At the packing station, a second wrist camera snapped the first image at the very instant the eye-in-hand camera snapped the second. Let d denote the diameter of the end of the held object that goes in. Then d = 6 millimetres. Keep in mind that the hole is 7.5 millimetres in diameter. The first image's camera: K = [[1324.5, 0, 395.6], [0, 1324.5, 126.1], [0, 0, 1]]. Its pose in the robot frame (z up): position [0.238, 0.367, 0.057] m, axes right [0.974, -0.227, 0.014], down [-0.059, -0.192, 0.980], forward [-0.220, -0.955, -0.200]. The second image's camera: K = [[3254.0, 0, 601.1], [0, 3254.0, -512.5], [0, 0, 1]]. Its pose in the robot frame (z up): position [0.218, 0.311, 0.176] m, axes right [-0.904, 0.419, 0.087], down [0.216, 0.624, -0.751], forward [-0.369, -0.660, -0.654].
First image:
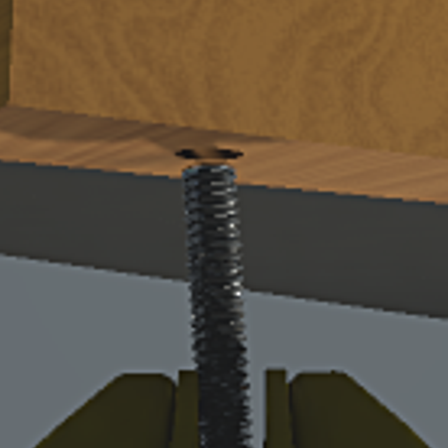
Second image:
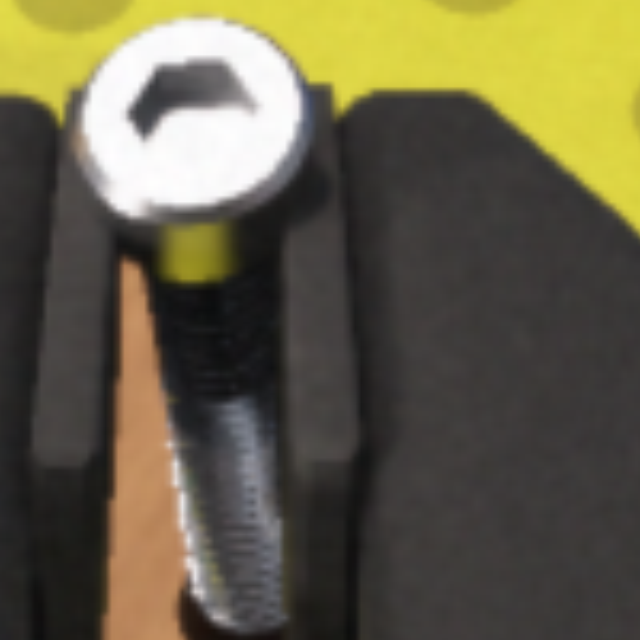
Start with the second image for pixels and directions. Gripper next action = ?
Swing the held object's rear end 4 degrees to the right and 7 degrees away from the viewer, pivoting on its tip. Move the held object 1 mm toward the viewer. Then guide it straight in.
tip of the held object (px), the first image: [208, 169]
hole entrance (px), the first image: [208, 154]
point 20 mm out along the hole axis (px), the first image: [206, 341]
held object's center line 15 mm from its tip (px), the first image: [217, 305]
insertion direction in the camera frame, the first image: [-0.01, -0.98, 0.20]
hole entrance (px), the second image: [254, 606]
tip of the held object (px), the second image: [255, 575]
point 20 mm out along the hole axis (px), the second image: [262, 369]
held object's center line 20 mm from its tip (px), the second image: [228, 382]
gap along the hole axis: 1 mm
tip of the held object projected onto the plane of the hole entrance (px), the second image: [254, 592]
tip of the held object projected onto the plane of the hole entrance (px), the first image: [208, 155]
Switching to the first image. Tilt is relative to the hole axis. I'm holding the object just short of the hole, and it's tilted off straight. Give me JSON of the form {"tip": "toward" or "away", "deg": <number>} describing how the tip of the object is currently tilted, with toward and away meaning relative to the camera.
{"tip": "away", "deg": 7}
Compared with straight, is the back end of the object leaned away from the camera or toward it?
Toward the camera
